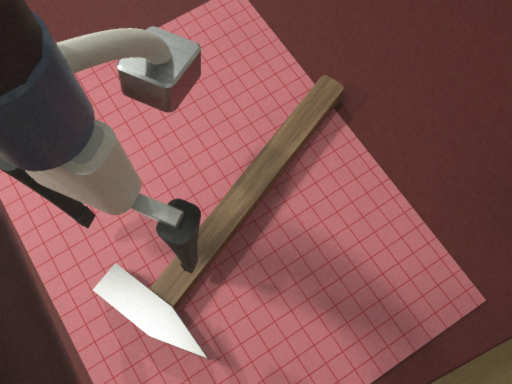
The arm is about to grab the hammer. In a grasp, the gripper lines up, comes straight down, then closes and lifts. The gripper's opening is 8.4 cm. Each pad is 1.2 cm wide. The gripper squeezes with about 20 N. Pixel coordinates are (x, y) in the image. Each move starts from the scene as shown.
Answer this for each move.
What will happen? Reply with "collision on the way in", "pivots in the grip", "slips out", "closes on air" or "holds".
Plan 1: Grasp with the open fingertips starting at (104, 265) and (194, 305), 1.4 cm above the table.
holds
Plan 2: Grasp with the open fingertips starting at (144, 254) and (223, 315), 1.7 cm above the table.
holds
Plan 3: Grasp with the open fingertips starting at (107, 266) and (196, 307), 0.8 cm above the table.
holds
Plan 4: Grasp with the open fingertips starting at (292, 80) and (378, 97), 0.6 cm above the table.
slips out
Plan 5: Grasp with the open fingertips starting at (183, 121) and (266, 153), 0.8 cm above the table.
collision on the way in
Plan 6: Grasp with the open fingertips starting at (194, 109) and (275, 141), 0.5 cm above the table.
collision on the way in
